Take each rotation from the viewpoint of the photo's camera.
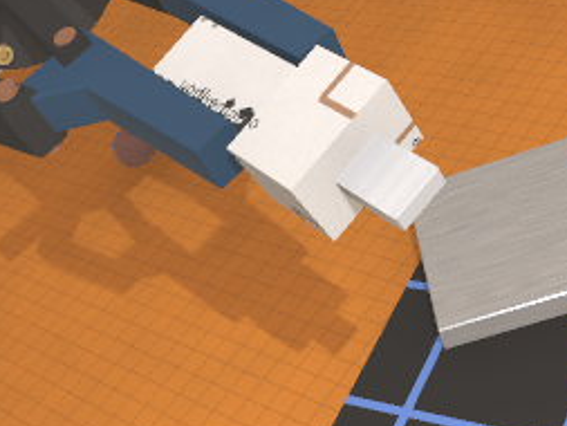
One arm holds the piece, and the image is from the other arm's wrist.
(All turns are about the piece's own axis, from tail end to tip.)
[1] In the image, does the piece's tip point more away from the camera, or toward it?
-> Toward

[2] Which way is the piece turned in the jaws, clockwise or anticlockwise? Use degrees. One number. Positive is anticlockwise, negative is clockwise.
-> 7.8
